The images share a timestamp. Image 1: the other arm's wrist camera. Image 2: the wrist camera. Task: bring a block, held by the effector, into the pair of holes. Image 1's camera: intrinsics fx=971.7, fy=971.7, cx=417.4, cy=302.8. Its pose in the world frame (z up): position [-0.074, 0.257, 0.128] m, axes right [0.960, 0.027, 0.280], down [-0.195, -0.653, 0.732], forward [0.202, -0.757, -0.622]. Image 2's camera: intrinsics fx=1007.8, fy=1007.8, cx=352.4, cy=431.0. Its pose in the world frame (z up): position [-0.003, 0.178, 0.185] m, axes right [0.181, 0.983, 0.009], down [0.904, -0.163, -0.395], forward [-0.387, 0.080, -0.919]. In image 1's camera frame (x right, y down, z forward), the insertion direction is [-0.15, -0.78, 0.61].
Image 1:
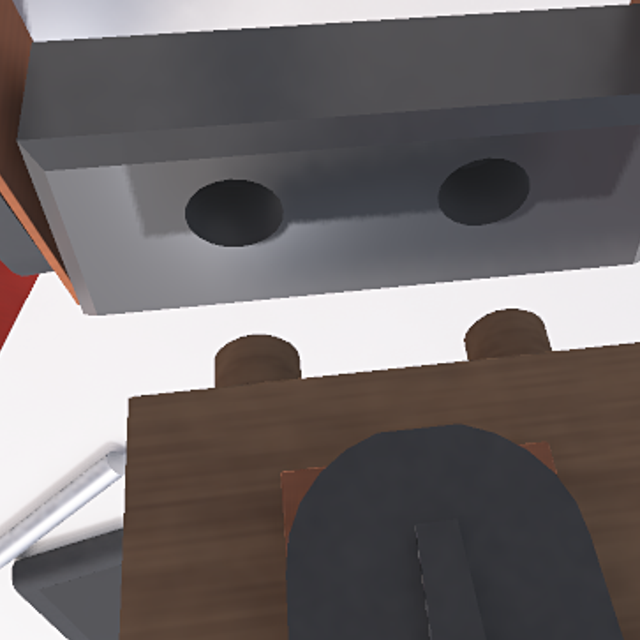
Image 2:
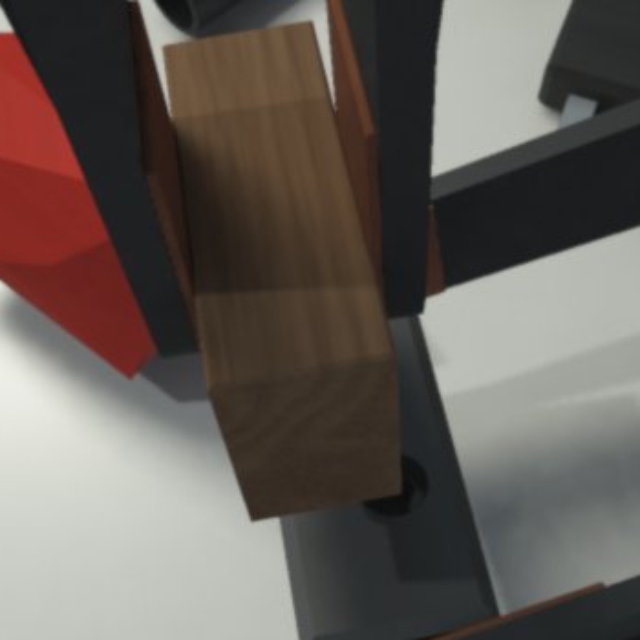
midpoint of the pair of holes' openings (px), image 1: (361, 203)
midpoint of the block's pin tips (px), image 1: (381, 342)
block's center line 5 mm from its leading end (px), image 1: (388, 385)
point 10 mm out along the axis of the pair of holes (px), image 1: (374, 282)
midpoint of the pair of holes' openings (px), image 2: (374, 406)
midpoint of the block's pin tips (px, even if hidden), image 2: (302, 381)
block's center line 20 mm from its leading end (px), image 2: (283, 280)
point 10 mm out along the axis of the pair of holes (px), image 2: (372, 364)
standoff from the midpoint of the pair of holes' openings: 10.2 mm
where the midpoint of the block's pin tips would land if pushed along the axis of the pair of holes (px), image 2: (309, 422)
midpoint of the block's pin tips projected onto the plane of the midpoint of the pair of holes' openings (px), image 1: (369, 264)

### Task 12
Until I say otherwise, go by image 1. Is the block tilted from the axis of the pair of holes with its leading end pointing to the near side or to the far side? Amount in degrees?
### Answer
0 deg

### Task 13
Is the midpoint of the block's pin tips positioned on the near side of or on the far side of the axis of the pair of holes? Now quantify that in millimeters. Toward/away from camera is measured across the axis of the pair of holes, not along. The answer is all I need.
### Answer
9.1 mm to the far side

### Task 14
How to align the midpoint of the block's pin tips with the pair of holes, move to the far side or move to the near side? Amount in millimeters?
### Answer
9.1 mm to the near side

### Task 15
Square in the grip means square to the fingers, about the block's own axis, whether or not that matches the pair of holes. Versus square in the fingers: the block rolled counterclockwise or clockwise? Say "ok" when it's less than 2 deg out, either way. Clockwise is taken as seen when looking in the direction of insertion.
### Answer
ok

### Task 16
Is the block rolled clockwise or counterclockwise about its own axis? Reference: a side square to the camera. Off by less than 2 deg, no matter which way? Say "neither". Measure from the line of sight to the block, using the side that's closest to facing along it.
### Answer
clockwise
